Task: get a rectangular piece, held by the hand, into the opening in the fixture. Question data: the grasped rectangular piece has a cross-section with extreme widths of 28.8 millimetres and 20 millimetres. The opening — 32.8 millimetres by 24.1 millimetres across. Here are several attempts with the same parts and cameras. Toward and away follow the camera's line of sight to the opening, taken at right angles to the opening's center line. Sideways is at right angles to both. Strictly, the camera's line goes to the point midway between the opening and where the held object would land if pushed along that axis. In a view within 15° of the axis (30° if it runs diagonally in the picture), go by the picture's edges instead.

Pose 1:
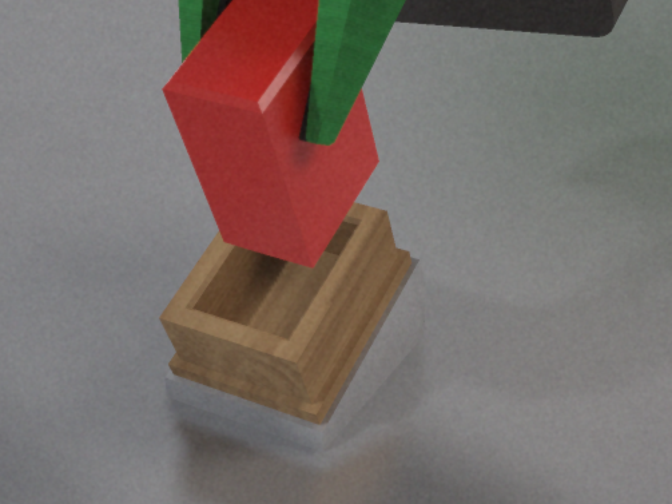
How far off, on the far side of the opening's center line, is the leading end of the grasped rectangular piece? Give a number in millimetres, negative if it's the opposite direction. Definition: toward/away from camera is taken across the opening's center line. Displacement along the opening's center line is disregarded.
-10.9
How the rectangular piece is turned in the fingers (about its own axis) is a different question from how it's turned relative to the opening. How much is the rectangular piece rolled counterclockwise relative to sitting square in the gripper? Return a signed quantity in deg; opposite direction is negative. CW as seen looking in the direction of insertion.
0
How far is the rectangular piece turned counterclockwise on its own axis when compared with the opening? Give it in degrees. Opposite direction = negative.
0
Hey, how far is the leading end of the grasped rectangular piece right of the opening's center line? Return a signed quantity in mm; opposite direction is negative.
9.6
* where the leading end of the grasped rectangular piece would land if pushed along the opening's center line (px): [329, 285]
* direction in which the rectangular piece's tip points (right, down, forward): [0.14, 0.64, 0.76]

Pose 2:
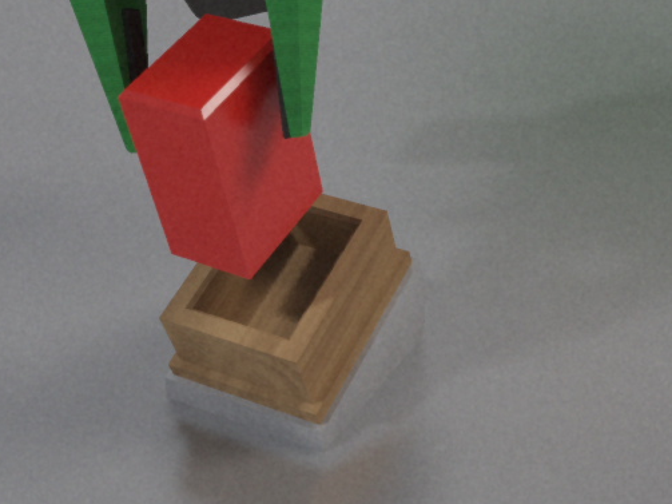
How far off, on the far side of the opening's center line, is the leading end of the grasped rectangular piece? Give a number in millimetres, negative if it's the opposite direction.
2.4
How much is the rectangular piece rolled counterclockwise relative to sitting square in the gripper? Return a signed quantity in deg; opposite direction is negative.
-24
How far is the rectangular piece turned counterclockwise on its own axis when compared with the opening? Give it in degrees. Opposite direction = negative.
-2
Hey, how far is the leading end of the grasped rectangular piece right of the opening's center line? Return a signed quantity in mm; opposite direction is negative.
-2.4
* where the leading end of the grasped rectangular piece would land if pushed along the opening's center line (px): [262, 259]
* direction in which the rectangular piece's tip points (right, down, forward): [0.11, 0.73, 0.68]

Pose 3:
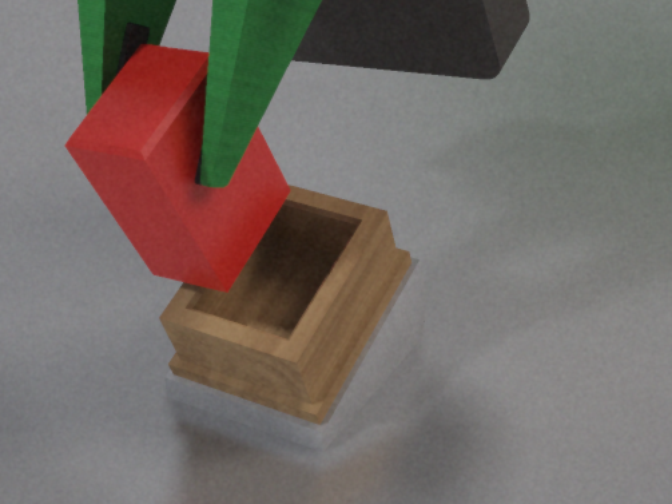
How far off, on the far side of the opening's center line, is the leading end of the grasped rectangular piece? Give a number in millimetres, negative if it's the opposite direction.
7.8
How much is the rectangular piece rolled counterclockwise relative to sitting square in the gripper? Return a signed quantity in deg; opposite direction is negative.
0
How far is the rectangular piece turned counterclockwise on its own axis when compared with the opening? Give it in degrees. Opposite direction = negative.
0
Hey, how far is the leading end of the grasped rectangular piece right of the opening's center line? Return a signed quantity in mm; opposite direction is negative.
-8.1
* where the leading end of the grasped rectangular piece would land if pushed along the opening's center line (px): [231, 251]
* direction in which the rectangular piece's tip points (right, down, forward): [0.26, 0.63, 0.73]

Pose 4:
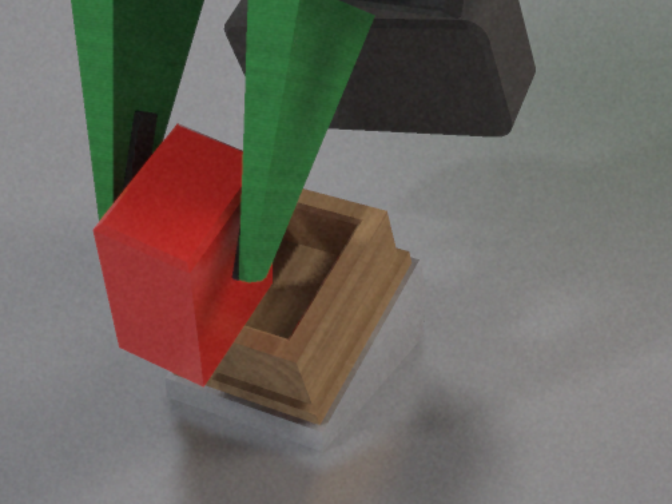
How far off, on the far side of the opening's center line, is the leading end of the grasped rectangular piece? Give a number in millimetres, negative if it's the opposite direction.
-8.1
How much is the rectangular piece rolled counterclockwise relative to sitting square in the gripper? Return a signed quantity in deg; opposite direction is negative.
-5
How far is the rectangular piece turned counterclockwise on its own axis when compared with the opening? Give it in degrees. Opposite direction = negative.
0
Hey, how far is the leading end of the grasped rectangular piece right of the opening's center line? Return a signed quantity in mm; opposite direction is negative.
-19.6
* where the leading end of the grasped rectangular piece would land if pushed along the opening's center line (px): [201, 324]
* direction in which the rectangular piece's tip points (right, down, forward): [-0.07, 0.59, 0.80]

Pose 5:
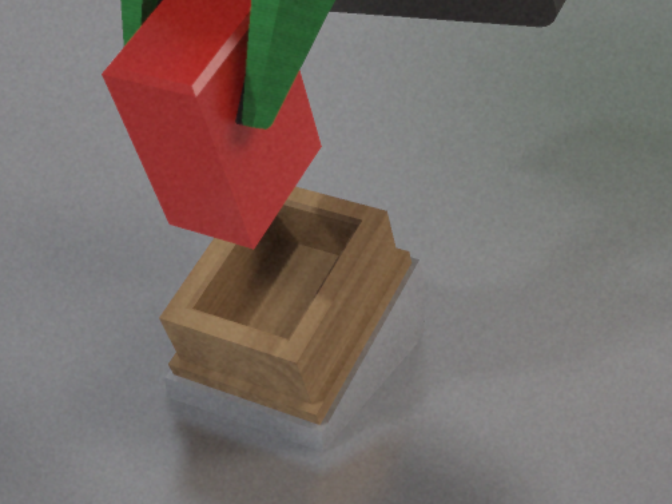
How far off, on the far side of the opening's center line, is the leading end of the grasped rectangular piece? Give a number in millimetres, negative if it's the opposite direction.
0.0
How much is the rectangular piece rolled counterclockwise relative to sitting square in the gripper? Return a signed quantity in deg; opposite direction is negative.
0
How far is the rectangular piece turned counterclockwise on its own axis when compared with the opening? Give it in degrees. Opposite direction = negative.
0
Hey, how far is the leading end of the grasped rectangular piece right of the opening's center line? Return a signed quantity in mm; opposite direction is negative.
0.0
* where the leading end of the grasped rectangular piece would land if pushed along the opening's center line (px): [275, 263]
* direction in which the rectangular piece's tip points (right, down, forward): [0.14, 0.64, 0.76]

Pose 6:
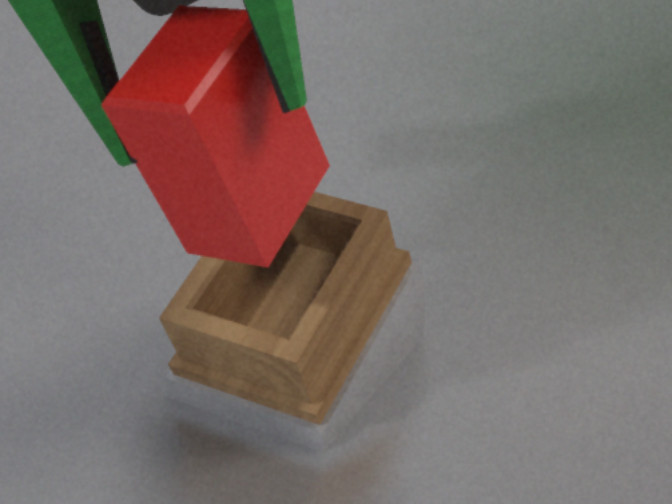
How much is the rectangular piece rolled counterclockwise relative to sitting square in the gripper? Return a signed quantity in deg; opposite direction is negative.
-30
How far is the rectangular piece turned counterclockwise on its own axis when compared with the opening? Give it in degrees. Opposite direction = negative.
2
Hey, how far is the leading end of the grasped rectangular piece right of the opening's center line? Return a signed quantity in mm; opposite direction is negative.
0.9
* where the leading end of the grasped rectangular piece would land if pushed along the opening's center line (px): [279, 262]
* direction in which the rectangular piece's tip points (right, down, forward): [0.26, 0.67, 0.70]

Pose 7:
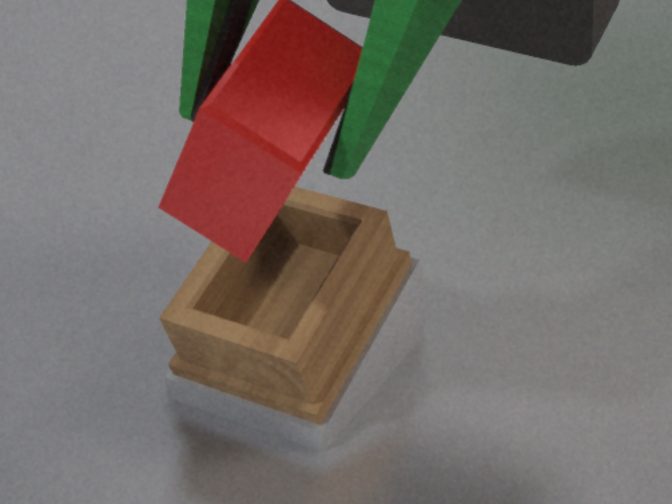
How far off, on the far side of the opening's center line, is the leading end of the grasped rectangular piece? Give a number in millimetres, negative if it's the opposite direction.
-1.5
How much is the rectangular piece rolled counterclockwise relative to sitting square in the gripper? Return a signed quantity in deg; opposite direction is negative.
0
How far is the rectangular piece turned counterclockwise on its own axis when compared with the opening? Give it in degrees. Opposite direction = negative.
0
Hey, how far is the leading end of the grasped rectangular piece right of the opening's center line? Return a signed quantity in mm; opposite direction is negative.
-1.7
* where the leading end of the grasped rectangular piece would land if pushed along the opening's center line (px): [269, 270]
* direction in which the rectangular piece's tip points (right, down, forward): [-0.34, 0.38, 0.86]

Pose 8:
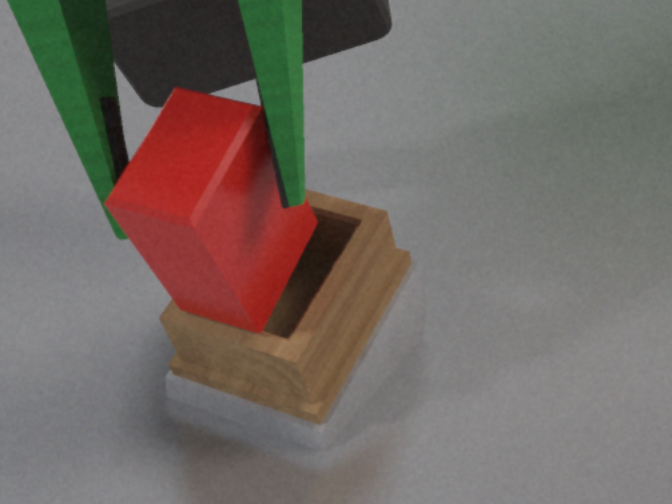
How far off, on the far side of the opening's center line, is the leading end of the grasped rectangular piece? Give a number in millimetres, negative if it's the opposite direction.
-0.8
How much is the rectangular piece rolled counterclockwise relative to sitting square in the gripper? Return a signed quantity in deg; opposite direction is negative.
-30
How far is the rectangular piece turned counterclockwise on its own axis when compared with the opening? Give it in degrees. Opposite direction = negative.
1
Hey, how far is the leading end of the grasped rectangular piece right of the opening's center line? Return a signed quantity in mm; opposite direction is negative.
-5.2
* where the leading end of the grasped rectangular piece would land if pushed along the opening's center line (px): [253, 274]
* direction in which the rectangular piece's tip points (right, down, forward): [0.19, 0.54, 0.82]
